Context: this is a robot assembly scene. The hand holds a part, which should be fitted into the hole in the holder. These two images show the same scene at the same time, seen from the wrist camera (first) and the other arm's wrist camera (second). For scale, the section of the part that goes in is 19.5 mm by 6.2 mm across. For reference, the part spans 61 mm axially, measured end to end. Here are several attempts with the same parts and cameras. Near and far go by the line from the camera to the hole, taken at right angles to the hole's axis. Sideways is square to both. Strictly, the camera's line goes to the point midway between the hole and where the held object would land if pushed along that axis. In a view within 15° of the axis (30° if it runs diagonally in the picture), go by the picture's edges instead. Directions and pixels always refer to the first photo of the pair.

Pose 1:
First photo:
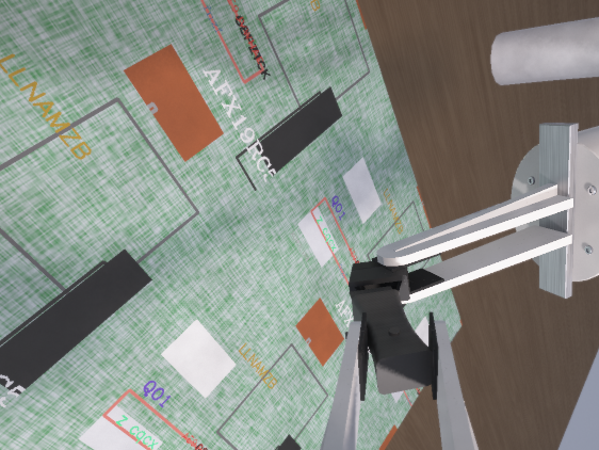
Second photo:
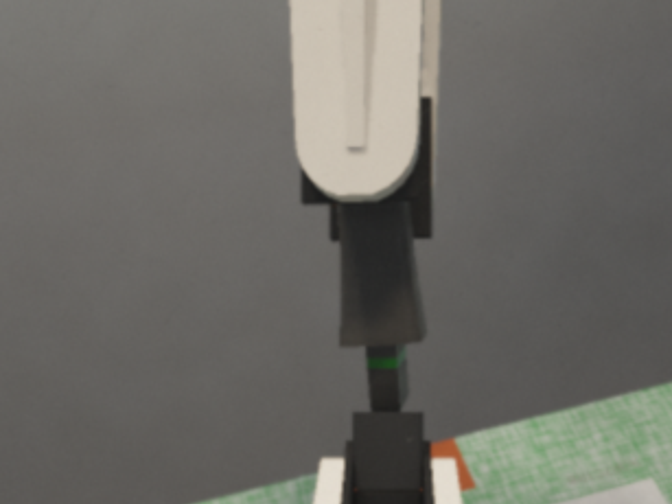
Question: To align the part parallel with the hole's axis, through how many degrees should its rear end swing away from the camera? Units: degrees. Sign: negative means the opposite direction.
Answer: -1
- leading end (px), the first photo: (370, 294)
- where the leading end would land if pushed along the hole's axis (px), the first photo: (370, 292)

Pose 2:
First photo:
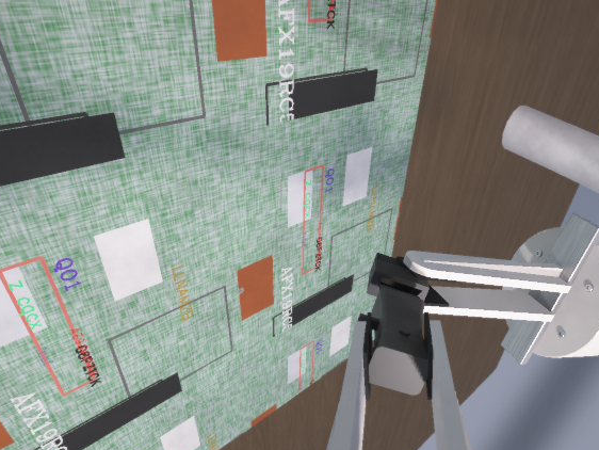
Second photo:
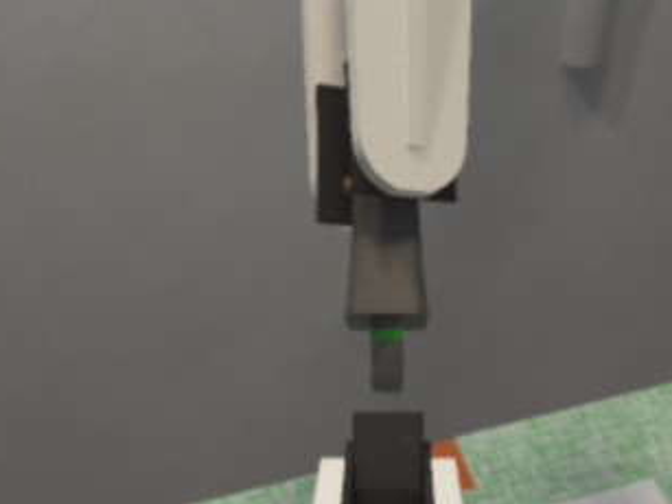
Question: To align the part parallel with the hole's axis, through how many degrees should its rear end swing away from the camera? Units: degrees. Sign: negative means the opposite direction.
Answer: -1
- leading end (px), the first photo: (397, 295)
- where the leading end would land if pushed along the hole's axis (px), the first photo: (397, 291)

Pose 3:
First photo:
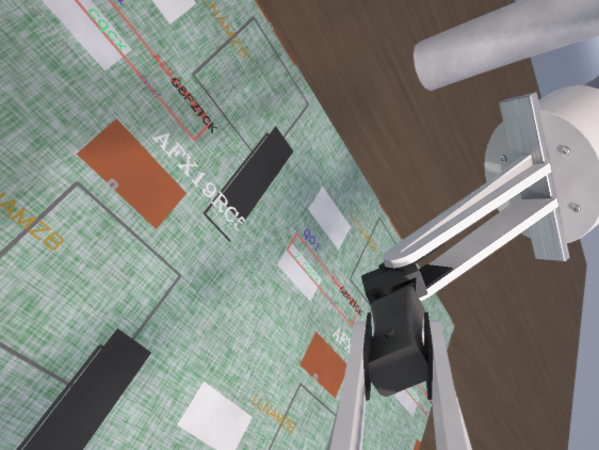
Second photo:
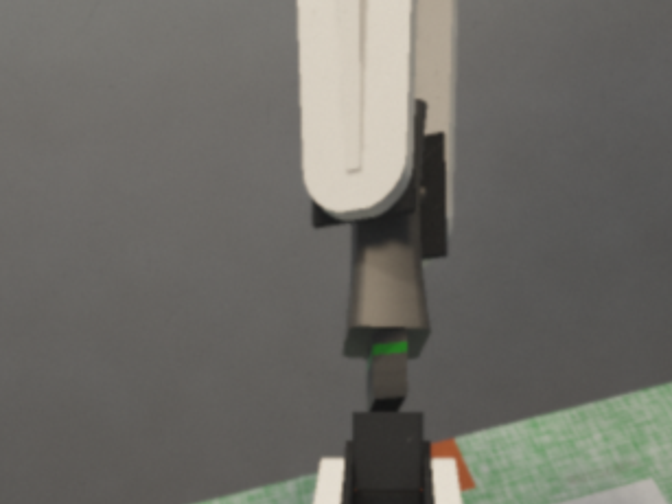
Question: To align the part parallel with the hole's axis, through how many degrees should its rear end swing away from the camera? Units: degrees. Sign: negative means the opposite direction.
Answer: 0
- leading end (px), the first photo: (397, 295)
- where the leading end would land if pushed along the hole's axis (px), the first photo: (397, 294)

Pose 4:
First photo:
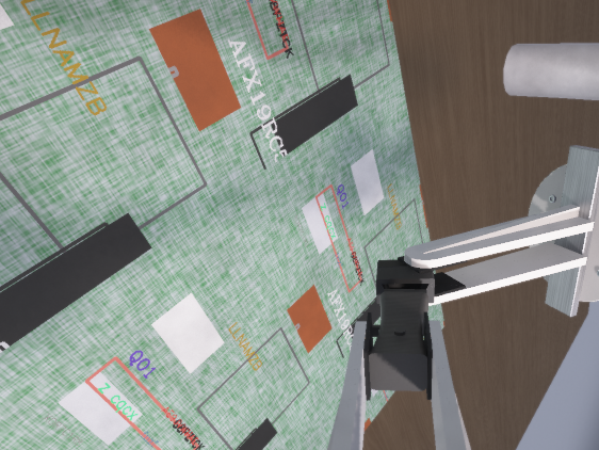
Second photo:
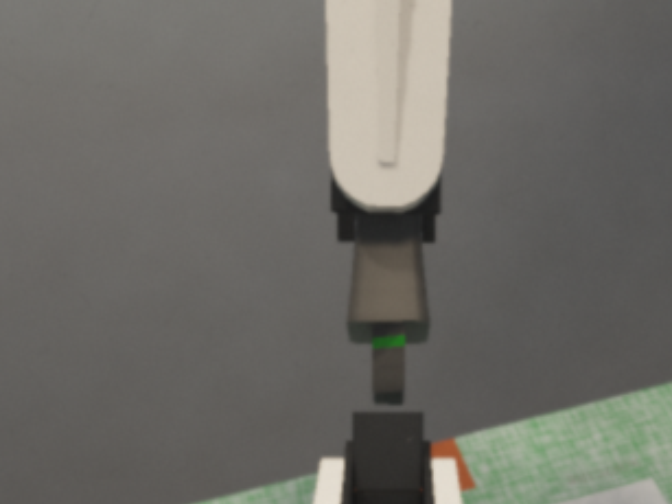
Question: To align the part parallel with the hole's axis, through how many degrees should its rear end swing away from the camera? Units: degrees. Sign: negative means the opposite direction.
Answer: 0
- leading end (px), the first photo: (405, 294)
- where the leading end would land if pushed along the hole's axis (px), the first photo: (405, 291)
